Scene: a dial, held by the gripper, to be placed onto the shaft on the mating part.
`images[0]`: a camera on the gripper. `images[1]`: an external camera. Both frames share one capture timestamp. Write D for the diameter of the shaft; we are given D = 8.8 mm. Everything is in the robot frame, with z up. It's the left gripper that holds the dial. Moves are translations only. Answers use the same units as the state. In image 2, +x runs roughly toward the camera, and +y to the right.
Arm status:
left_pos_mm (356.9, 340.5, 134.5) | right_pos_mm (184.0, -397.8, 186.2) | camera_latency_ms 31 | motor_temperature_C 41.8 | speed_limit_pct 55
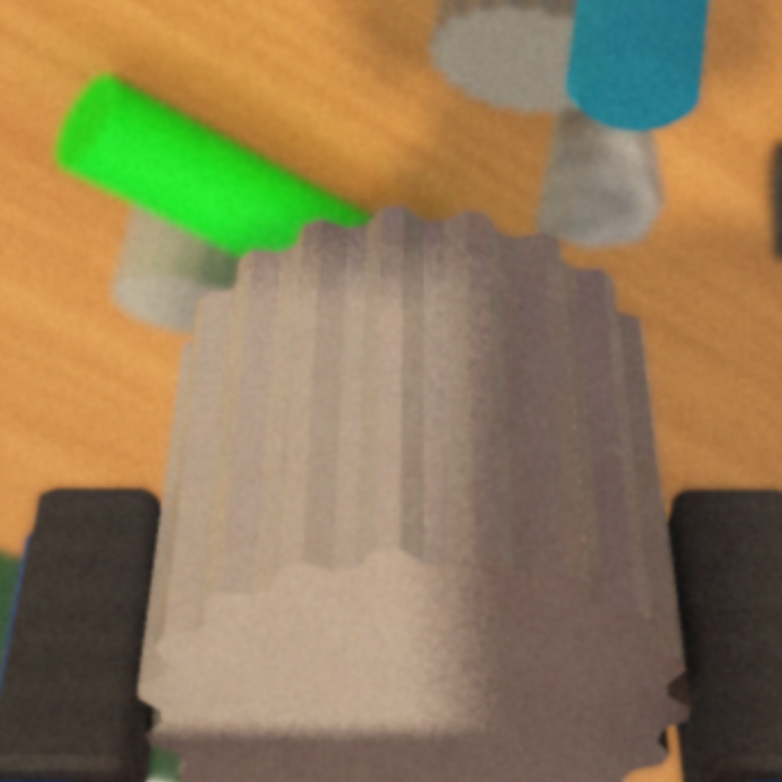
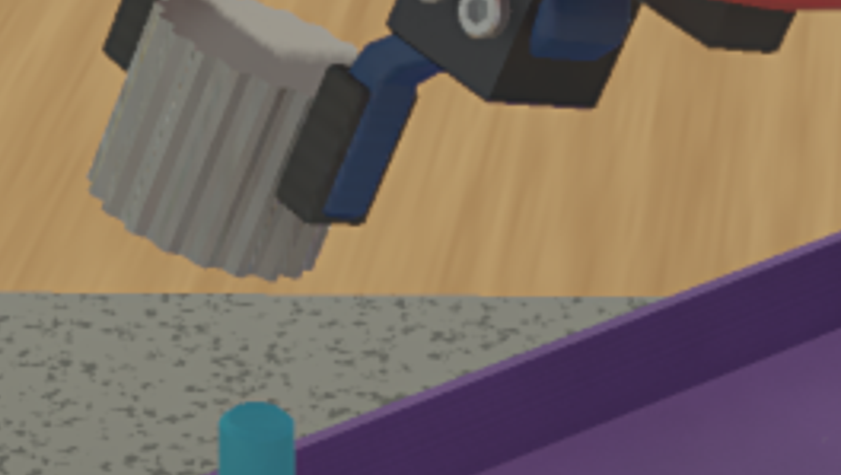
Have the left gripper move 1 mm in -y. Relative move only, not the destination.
(0.0, -1.0, 0.0)
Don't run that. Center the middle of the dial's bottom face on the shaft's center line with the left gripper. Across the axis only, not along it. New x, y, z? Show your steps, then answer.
Now at (356.9, 340.5, 134.5)
Move by (8.9, 6.3, 0.0)
x: 356.9 + 8.9 = 365.8
y: 340.5 + 6.3 = 346.8
z: 134.5 + 0.0 = 134.5
=> (365.8, 346.8, 134.5)
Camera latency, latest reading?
31 ms
